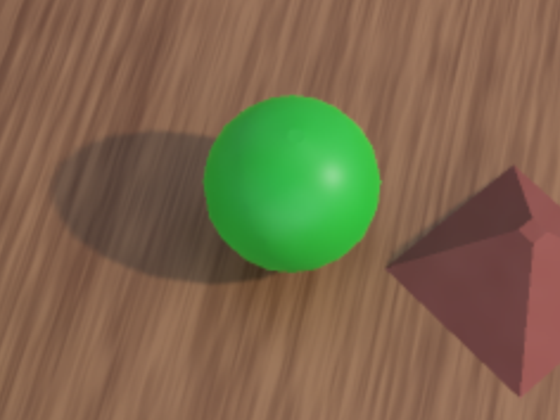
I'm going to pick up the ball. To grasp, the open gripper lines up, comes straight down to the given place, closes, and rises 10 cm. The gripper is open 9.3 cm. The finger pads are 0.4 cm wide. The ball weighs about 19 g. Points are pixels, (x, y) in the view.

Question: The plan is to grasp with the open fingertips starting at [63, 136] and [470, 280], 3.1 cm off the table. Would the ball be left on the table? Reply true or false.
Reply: true
